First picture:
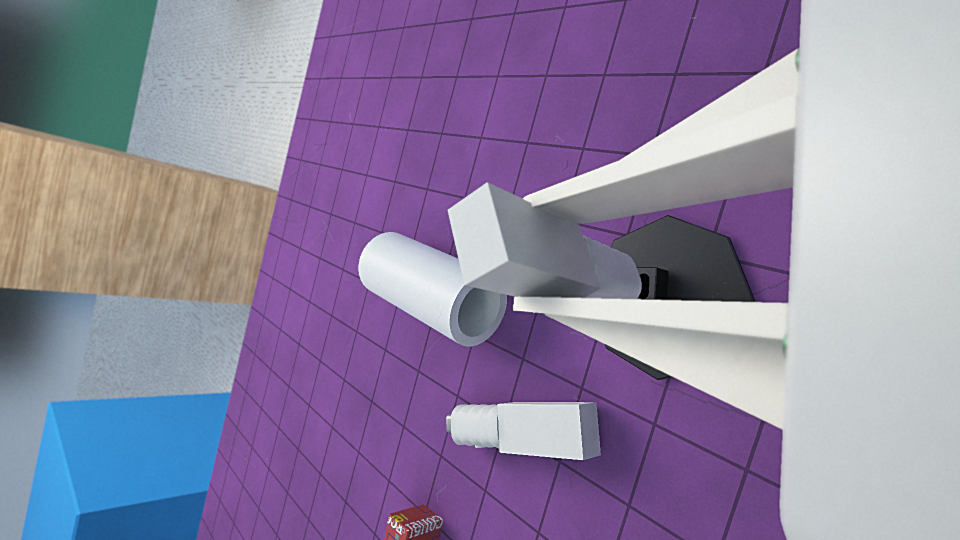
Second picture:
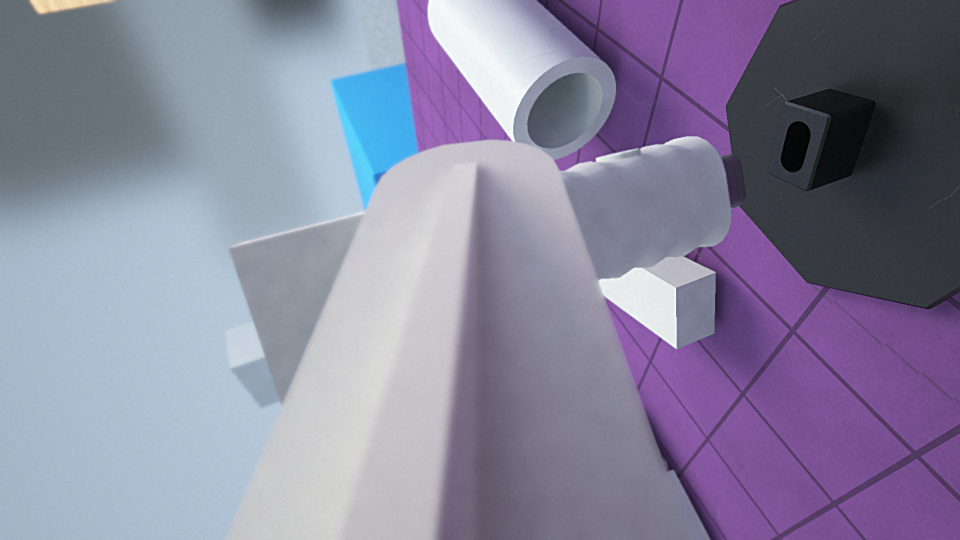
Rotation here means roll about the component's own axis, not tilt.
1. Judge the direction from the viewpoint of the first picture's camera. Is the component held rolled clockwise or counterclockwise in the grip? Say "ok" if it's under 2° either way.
Counterclockwise
